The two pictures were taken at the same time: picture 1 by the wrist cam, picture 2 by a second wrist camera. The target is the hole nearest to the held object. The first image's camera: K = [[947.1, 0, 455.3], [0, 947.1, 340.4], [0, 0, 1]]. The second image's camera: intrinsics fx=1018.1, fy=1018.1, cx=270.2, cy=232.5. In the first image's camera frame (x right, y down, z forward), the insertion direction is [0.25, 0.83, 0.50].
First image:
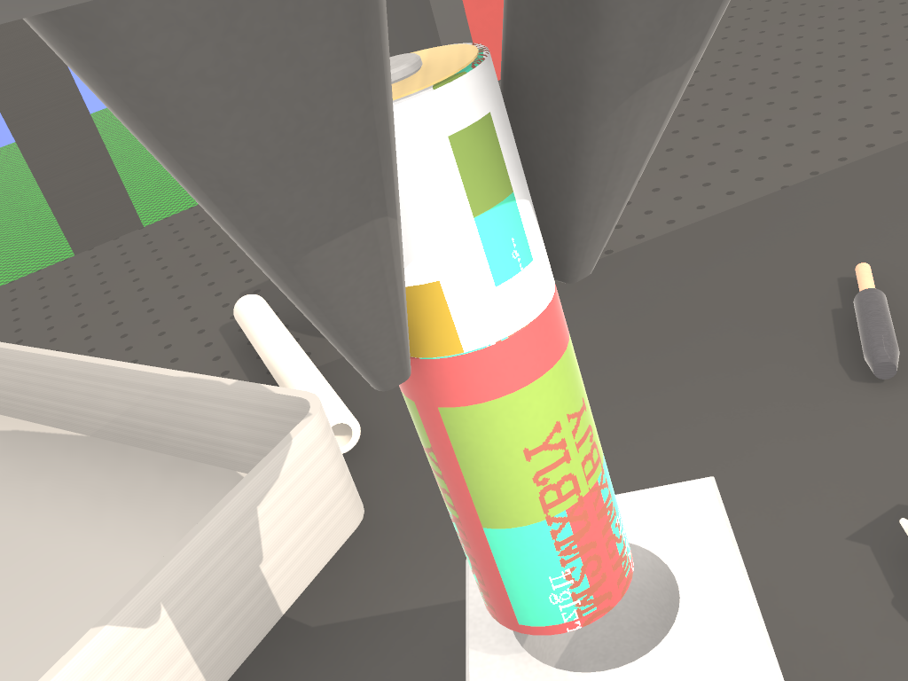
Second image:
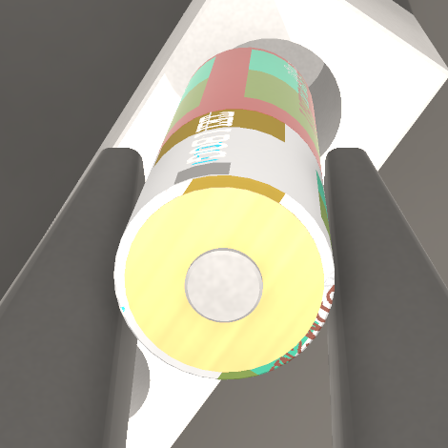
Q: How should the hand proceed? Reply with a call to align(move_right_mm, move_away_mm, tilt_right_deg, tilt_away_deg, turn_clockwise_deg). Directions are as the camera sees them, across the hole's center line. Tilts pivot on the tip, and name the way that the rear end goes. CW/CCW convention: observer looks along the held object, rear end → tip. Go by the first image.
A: align(3.8, 0.4, 2, -3, 0)
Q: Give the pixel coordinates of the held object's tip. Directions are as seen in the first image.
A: [557, 577]
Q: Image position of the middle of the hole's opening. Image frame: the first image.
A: [592, 601]
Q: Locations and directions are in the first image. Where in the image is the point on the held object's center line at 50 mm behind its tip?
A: [447, 251]
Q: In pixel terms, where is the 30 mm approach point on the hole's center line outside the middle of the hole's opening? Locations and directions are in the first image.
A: [548, 433]
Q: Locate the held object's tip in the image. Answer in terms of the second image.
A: [247, 112]
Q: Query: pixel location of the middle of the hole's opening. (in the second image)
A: [270, 109]
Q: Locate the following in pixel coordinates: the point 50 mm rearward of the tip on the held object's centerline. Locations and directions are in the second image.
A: [233, 214]
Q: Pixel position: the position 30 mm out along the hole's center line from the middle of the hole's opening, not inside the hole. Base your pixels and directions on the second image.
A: [270, 170]
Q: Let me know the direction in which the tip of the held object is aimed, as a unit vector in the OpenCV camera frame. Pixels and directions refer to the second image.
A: [0.01, -0.34, 0.94]
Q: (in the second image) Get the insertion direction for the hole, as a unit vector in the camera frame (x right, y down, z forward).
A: [0.00, -0.39, 0.92]
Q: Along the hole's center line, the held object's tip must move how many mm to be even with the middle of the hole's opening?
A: 6.6 mm
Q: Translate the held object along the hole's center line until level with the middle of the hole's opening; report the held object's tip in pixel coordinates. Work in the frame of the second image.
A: [248, 101]
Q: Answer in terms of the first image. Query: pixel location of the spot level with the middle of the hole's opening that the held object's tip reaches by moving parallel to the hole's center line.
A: [566, 610]
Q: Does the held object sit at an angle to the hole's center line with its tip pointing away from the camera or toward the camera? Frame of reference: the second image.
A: Away
